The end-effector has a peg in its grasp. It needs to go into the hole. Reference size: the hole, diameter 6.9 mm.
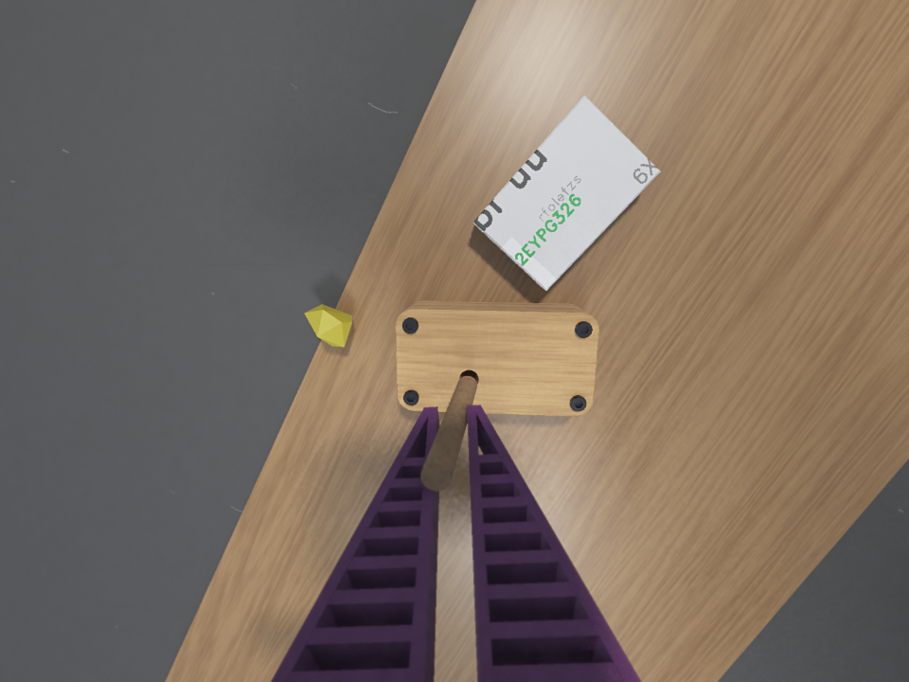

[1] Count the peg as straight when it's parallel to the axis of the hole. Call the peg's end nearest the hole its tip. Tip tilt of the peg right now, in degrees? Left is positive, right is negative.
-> -4°

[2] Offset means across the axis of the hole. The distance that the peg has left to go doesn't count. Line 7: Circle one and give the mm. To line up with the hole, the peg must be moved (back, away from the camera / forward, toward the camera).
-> Back, away from the camera, 1 mm

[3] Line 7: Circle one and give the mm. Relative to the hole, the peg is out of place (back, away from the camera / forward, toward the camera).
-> Forward, toward the camera, 1 mm

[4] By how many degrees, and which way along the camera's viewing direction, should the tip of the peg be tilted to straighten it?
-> 3° away from the camera

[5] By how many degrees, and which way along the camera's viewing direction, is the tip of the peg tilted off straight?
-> 3° toward the camera

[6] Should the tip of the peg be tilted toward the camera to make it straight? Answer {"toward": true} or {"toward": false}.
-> {"toward": false}
